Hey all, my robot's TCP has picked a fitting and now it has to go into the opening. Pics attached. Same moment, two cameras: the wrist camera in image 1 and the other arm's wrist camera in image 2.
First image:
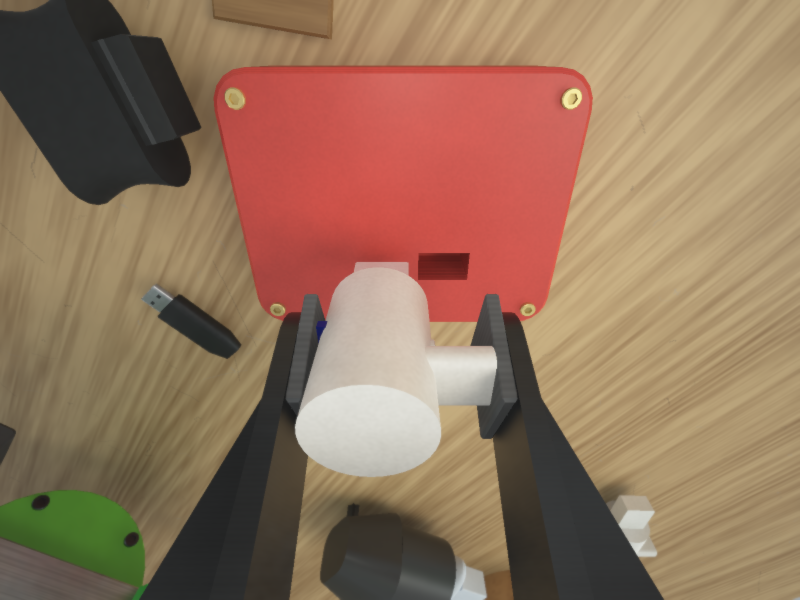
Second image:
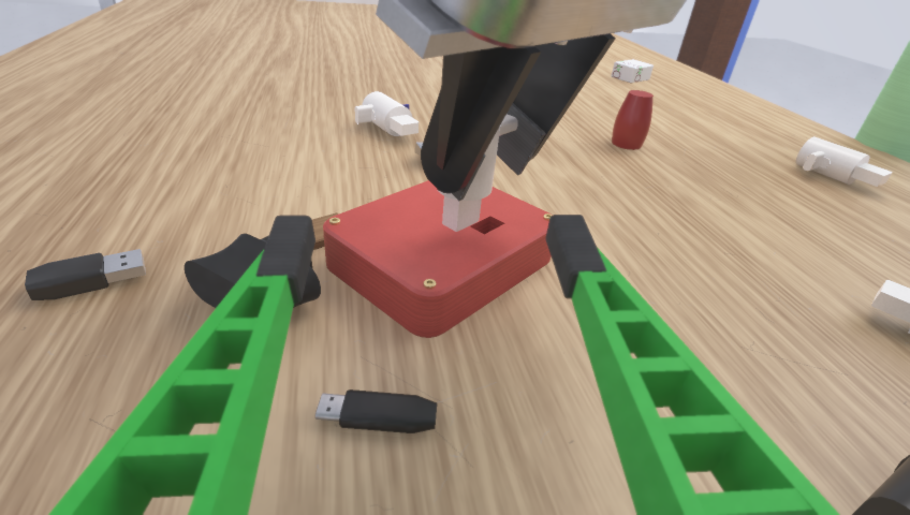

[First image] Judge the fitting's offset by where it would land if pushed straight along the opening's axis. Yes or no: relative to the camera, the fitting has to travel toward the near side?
No
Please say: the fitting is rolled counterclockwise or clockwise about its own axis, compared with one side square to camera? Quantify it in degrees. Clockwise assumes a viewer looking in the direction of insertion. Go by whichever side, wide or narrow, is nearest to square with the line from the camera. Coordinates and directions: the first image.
Counterclockwise, 6°
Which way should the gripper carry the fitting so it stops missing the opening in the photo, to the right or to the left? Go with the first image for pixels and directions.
It should carry it to the right.
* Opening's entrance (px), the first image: (443, 266)
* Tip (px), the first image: (382, 274)
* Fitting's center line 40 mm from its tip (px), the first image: (371, 400)
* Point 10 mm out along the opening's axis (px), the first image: (447, 286)
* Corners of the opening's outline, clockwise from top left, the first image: (418, 253), (469, 253), (467, 279), (417, 279)
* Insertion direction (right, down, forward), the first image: [0.00, -0.52, 0.85]
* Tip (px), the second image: (460, 223)
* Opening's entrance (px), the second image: (487, 224)
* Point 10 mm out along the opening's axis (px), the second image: (490, 202)
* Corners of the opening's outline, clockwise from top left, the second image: (469, 226), (490, 215), (505, 223), (484, 234)
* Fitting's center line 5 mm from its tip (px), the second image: (461, 211)
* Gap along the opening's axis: 6.2 mm
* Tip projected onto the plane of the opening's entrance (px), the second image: (459, 237)
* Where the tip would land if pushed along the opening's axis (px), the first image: (383, 263)
